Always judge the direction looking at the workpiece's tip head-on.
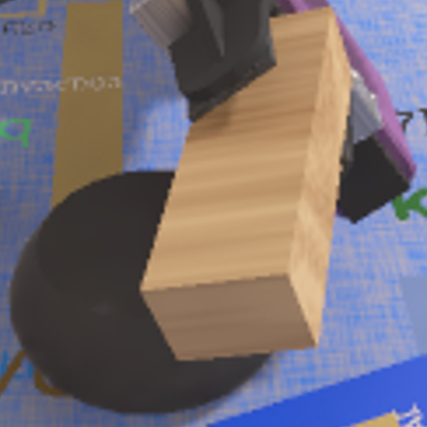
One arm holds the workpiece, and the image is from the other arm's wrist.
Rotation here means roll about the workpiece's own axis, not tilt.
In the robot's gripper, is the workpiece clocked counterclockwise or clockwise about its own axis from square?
clockwise
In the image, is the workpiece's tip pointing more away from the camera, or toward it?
toward
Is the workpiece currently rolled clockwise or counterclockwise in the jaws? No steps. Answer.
clockwise
